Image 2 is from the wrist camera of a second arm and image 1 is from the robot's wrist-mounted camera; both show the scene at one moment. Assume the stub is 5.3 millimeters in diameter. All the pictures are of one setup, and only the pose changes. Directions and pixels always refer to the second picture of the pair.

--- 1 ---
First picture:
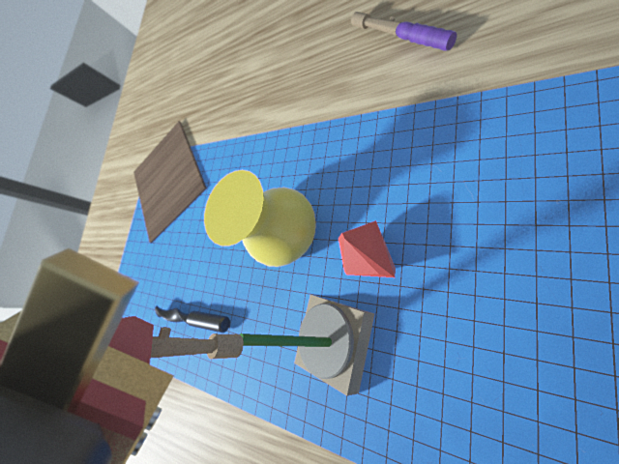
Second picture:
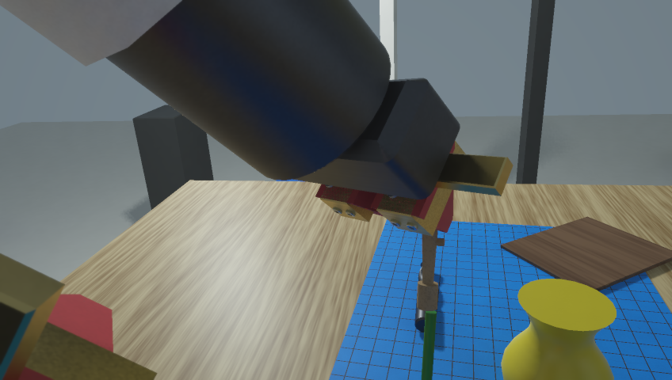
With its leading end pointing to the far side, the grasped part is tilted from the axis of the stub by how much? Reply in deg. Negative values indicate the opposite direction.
-1
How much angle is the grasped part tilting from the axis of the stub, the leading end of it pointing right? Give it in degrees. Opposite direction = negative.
1
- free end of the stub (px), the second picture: (431, 311)
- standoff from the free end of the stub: 2.8 mm

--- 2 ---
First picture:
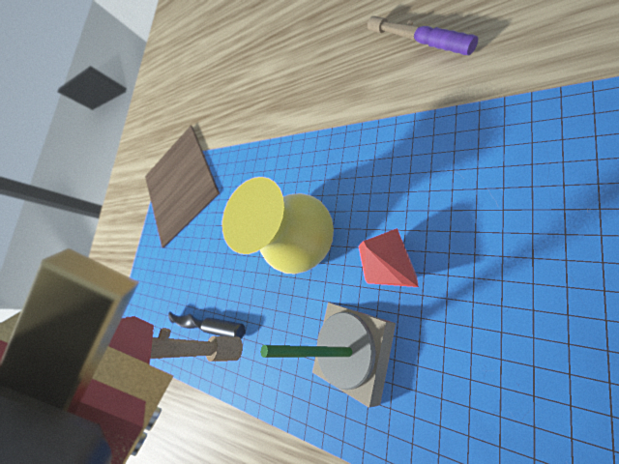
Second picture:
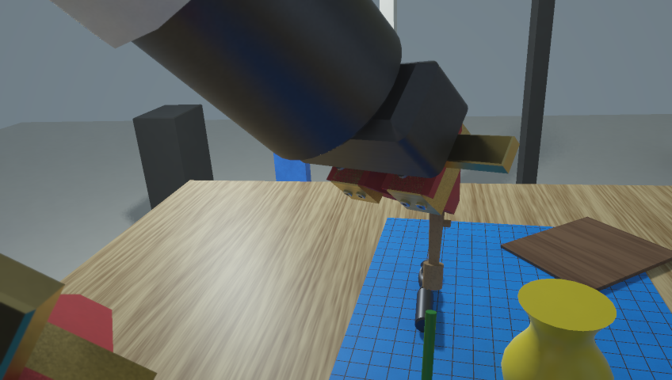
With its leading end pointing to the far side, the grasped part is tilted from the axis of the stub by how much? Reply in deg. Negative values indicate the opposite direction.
0
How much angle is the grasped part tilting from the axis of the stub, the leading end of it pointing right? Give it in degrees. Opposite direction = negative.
0
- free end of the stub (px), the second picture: (431, 311)
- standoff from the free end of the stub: 10.3 mm

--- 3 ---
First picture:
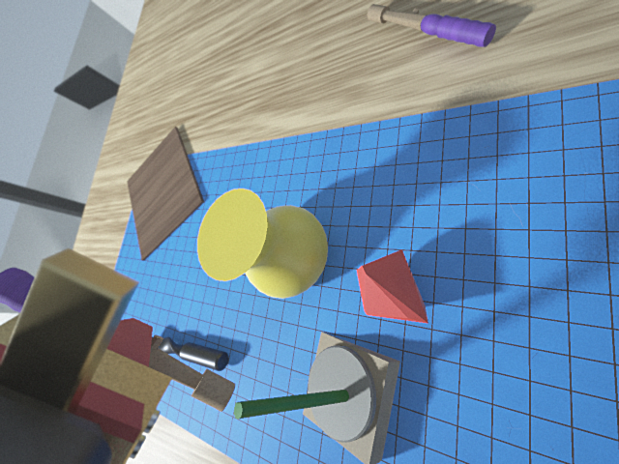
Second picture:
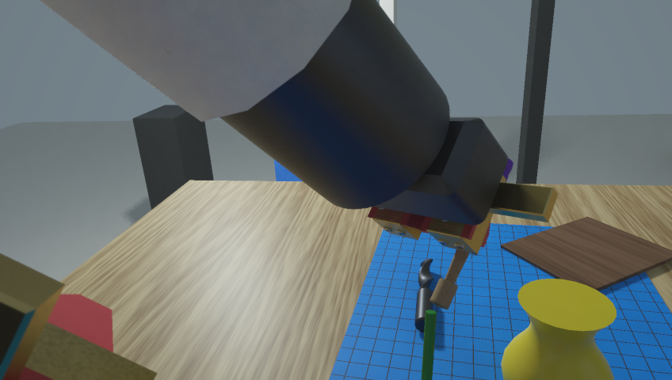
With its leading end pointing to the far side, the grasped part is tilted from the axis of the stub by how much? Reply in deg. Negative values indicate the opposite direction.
-29
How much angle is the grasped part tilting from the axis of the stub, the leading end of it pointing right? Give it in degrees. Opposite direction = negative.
-20
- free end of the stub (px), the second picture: (431, 311)
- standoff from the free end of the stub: 2.7 mm

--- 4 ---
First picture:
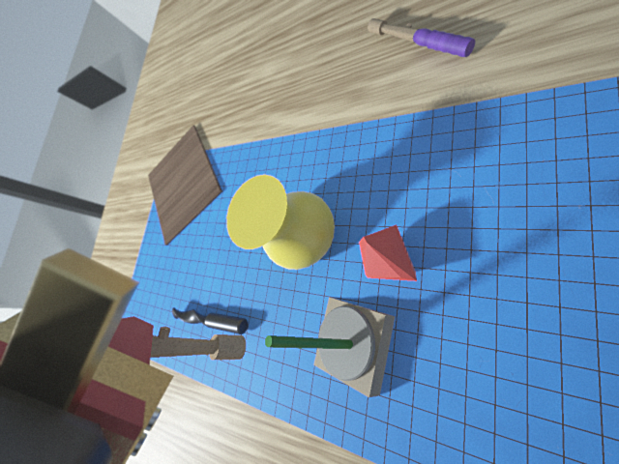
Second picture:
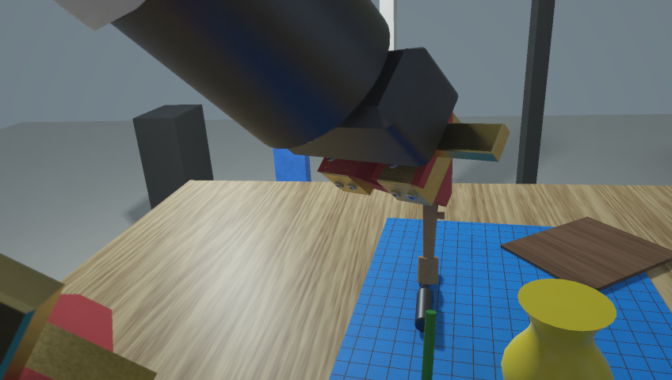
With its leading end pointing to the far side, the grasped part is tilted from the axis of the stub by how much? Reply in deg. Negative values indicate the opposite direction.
-5
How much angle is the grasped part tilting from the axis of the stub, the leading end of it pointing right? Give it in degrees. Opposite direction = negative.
2
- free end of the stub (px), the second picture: (431, 311)
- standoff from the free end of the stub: 14.5 mm
